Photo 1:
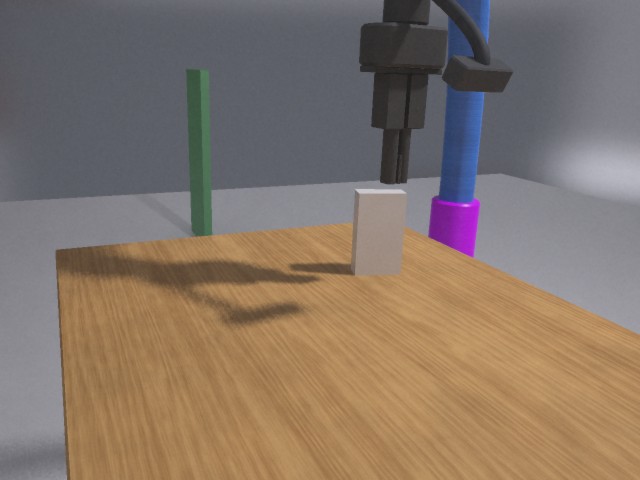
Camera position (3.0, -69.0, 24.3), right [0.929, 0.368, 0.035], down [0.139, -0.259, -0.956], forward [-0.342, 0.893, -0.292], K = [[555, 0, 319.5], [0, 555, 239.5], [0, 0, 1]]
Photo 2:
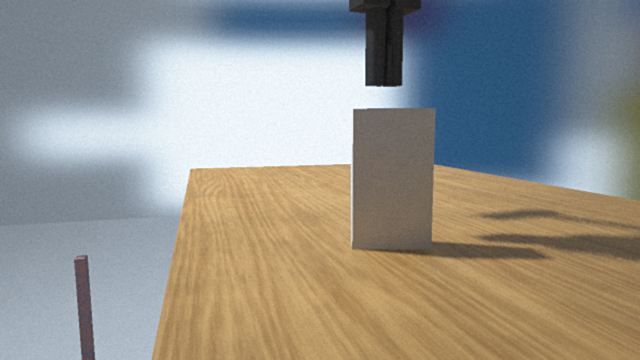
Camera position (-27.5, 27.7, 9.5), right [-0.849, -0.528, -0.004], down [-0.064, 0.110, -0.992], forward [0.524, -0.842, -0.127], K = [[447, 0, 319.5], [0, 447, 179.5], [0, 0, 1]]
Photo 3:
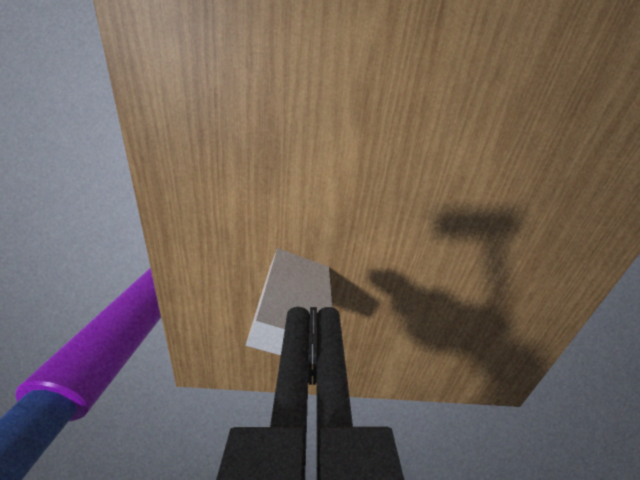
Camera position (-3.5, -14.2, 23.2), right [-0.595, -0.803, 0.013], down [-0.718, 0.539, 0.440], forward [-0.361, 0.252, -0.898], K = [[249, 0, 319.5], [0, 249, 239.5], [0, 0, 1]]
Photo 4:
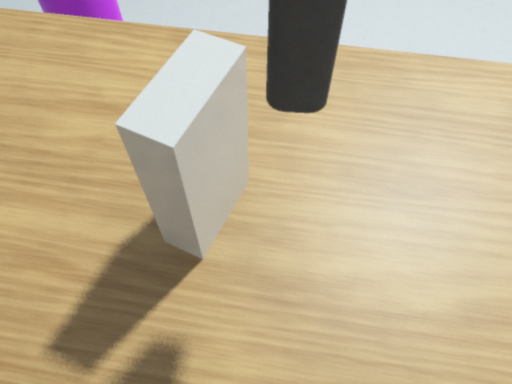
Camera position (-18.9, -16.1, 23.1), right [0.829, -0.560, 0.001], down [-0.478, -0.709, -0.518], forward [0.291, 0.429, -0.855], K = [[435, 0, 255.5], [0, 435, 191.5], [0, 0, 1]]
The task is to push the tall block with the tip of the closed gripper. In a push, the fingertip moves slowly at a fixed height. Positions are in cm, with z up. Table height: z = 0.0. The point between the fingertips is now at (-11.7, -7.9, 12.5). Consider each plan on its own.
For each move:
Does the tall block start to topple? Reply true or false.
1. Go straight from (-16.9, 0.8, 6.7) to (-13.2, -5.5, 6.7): true
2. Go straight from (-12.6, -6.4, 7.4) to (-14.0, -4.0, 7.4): true
